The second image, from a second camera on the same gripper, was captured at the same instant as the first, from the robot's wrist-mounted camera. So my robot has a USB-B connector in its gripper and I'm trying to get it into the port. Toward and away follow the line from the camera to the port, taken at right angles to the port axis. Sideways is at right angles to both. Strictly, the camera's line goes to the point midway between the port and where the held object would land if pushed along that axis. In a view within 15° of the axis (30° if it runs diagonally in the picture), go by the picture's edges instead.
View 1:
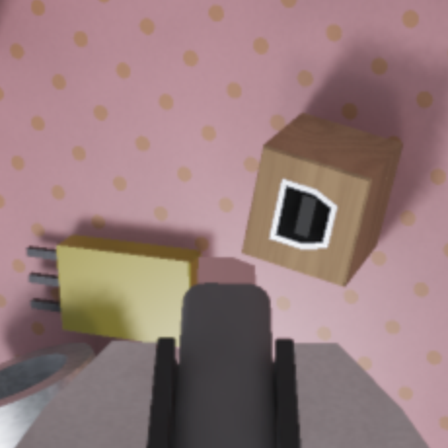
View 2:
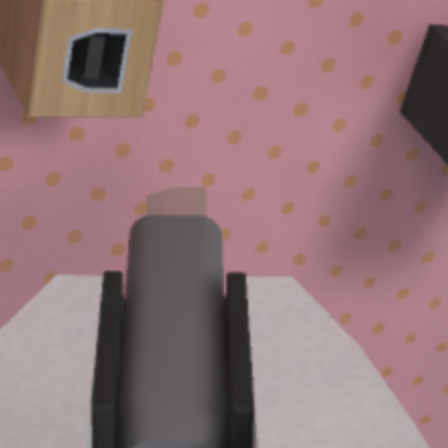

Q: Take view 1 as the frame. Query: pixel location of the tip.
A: (227, 283)
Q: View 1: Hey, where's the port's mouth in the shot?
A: (304, 218)
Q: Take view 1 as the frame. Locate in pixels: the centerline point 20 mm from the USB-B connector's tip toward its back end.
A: (225, 363)
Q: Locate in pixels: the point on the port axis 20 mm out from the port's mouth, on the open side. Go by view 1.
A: (261, 262)
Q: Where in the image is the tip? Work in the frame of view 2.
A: (176, 215)
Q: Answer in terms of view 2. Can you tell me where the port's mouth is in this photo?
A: (96, 60)
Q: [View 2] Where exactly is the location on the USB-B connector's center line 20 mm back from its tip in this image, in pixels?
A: (175, 299)
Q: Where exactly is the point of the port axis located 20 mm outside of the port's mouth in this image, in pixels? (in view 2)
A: (140, 130)
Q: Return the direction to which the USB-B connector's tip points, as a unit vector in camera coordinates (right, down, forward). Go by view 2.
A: [-0.02, -0.57, 0.82]
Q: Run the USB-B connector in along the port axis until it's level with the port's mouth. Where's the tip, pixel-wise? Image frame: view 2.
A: (92, 80)
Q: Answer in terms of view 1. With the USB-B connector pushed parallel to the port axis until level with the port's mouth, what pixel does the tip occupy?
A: (308, 199)
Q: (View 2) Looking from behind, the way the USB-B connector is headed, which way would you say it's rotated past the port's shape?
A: Counterclockwise.
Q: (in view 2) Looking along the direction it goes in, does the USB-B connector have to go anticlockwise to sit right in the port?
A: No
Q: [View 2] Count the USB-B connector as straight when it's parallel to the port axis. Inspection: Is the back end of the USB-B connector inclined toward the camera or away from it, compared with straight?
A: The back end is inclined 15° toward the camera.
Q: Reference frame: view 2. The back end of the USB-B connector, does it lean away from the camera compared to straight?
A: No
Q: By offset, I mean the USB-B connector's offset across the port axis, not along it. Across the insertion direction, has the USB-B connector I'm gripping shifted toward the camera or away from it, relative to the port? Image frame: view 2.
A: It has shifted away from the camera.
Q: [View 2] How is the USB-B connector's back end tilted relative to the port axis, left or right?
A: Left
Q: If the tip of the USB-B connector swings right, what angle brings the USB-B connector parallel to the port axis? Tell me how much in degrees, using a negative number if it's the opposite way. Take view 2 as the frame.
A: -15
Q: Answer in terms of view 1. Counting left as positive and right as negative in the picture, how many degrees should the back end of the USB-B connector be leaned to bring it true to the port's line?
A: 20°
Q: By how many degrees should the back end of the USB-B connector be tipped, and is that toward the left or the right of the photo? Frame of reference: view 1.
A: 20°, toward the left.
